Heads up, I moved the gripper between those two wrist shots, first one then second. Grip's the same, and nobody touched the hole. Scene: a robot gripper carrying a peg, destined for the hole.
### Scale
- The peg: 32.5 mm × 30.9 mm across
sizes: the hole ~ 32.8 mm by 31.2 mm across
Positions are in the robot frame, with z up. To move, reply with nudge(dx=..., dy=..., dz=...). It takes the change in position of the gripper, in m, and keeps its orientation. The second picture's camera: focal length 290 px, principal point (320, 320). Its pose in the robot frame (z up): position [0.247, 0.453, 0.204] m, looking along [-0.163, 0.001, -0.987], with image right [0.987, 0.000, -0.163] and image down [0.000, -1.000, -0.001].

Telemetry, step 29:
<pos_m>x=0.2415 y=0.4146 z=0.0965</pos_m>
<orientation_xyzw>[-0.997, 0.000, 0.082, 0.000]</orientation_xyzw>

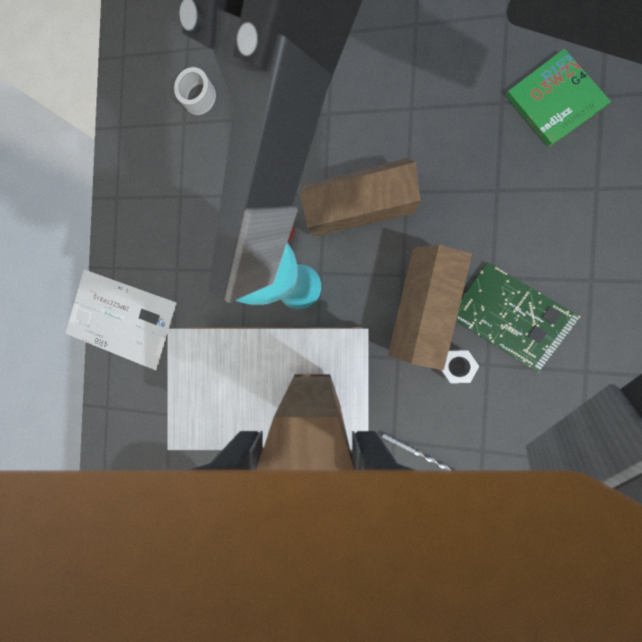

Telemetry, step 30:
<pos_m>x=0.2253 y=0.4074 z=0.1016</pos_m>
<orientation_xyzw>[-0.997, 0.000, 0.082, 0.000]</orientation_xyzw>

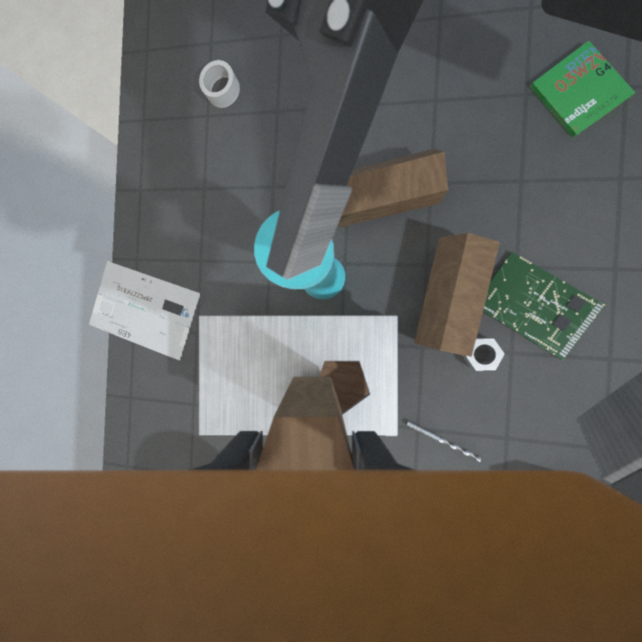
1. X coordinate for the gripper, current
0.2253
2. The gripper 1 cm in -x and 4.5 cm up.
nudge(dx=-0.0100, dy=0.0000, dz=0.0450)
